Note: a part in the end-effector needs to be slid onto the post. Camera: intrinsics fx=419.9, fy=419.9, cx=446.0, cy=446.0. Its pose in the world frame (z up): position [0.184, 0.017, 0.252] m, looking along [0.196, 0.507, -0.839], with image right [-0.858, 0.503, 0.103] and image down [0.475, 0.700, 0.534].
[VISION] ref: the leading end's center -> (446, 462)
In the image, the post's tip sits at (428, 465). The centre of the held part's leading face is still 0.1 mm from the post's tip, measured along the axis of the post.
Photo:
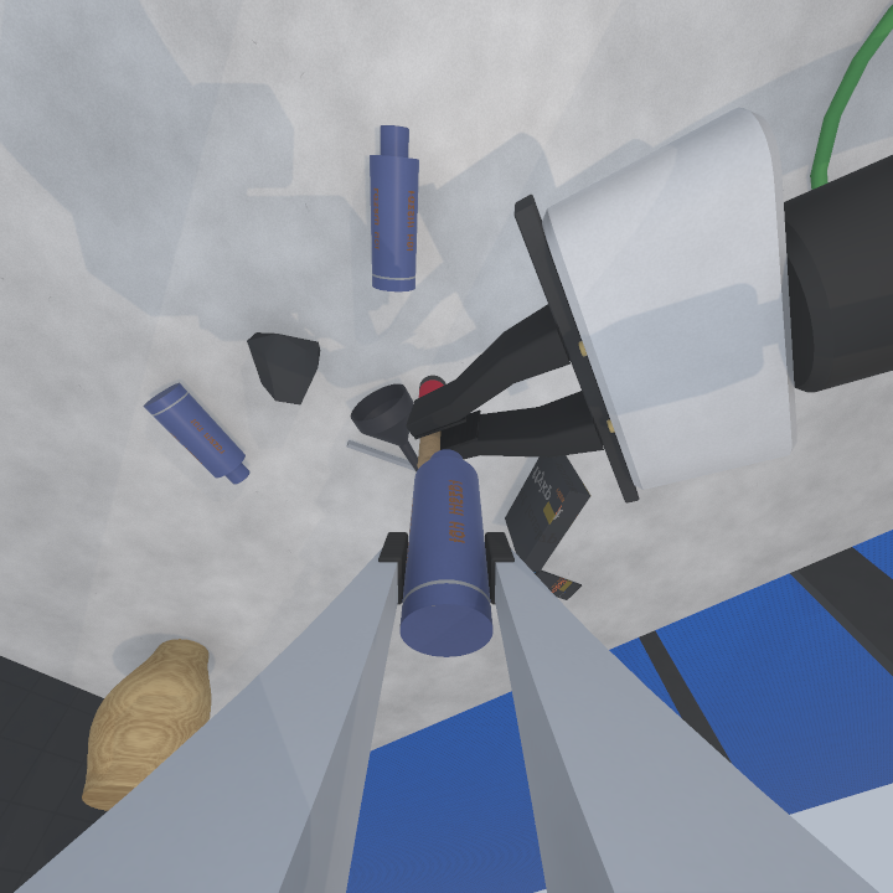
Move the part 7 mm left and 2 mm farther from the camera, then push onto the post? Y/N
Yes. It's already straight, so go ahead.
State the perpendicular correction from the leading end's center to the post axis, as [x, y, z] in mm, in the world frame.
[6.6, -2.2, -0.8]
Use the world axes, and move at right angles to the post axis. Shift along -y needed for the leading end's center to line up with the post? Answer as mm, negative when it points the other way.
2
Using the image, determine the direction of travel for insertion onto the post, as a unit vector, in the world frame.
[-0.11, 0.01, -0.99]
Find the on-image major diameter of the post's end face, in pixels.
22
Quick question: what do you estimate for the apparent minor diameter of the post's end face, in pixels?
18
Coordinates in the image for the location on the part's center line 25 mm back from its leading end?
(446, 508)
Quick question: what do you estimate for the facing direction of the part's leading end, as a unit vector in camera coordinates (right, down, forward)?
[0.00, -0.57, 0.82]
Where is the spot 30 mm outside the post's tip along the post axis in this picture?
(425, 521)
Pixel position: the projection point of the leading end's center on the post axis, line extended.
(428, 465)
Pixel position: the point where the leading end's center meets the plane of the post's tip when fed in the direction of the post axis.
(446, 462)
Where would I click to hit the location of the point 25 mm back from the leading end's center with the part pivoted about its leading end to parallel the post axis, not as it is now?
(446, 508)
